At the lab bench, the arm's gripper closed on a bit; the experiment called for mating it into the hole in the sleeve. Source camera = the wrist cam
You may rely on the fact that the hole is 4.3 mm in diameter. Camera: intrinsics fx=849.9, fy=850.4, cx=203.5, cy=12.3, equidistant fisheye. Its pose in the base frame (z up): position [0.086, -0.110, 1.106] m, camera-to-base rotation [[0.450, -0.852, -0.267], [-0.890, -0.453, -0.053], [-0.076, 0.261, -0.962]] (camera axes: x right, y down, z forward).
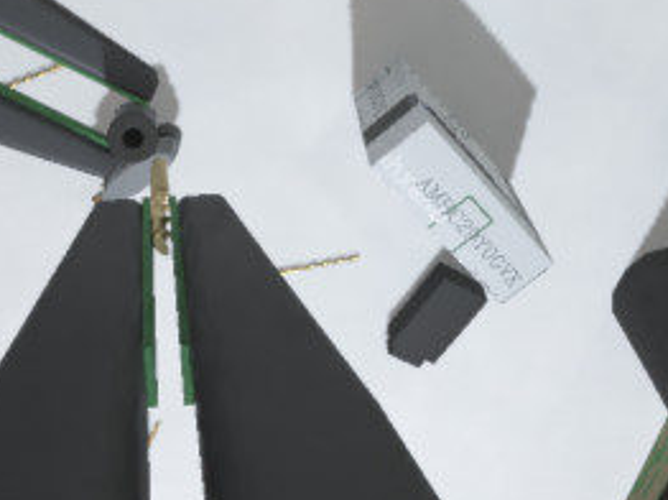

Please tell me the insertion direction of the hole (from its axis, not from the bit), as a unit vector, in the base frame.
[-0.29, 0.00, -0.96]
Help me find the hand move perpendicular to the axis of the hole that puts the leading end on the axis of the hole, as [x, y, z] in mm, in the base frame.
[1.1, 6.7, -0.3]
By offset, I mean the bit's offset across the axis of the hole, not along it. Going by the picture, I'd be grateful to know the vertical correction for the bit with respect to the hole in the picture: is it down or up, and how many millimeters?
Up, 4.0 mm
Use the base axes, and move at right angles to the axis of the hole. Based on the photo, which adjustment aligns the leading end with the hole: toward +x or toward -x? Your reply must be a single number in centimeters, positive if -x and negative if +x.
-0.11
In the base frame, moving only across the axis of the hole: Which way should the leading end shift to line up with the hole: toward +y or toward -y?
+y
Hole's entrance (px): [132, 138]
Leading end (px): [159, 164]
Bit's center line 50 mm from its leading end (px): [161, 228]
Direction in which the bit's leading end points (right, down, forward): [-0.06, 0.00, 1.00]
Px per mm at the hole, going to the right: 4.8
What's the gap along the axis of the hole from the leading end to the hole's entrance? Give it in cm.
Hard to tell when looking along the axis: roughly 0.10 to 2.00 cm. A look from the side would help.
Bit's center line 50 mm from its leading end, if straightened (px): [161, 228]
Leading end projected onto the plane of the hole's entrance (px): [158, 157]
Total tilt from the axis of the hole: 0°
